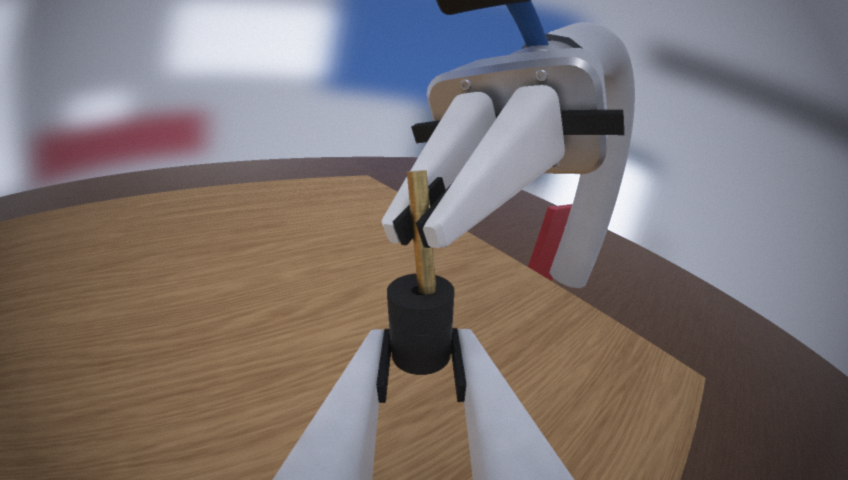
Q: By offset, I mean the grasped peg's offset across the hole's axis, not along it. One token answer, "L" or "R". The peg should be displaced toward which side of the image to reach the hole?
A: L
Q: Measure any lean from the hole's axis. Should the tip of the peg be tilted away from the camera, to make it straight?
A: Yes
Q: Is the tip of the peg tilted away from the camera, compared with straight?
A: No
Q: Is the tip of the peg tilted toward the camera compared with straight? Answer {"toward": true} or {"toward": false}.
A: {"toward": true}
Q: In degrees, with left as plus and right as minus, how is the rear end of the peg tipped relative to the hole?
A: +5°
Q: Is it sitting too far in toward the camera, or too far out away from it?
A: Too far in toward the camera
